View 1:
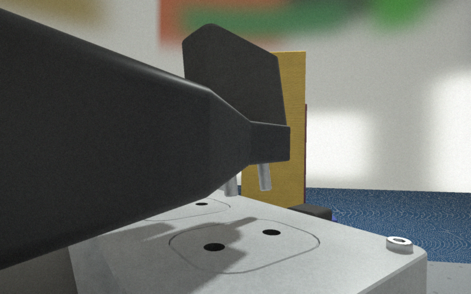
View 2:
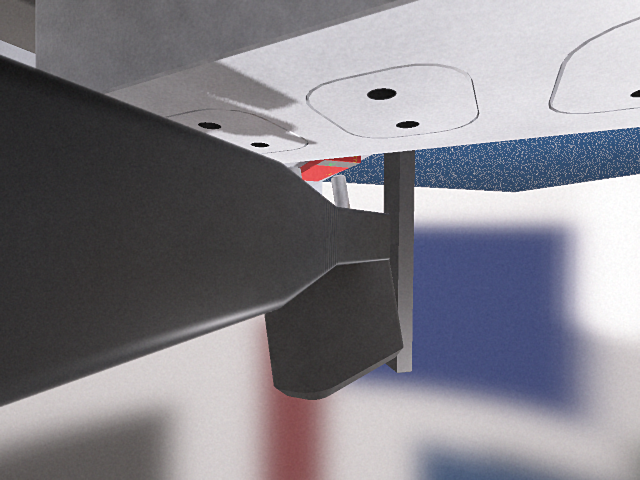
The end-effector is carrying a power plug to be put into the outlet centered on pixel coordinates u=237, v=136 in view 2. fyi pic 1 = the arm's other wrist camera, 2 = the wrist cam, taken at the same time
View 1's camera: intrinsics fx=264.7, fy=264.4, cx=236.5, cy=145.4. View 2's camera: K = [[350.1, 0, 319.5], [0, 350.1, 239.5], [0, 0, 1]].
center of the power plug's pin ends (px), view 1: [250, 193]
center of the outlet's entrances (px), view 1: [245, 239]
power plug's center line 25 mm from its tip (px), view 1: [242, 122]
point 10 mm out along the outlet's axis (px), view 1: [245, 201]
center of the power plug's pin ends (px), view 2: [316, 172]
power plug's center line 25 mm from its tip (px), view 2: [330, 263]
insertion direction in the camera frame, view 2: [0.01, -1.00, -0.01]
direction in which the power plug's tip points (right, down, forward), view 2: [-0.15, -0.99, 0.09]
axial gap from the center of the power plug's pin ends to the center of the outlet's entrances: 8 mm
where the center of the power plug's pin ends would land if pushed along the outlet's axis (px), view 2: [316, 142]
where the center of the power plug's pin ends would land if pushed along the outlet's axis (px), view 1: [249, 216]

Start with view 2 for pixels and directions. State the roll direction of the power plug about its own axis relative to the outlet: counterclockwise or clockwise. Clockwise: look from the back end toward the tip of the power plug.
counterclockwise

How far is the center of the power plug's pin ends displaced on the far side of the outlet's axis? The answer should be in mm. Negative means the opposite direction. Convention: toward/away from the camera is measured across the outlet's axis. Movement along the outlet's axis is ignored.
3

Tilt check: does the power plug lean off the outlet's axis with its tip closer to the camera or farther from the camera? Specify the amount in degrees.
7° farther

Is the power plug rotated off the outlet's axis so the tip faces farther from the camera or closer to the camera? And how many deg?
7° farther

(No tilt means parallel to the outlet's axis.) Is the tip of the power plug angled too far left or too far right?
Too far left

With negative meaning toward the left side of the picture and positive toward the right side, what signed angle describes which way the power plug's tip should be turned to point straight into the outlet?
+8°

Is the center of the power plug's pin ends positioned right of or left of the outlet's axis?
right

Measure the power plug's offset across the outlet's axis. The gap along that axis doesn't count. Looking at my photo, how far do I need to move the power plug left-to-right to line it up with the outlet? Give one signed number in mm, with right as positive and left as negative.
-21 mm
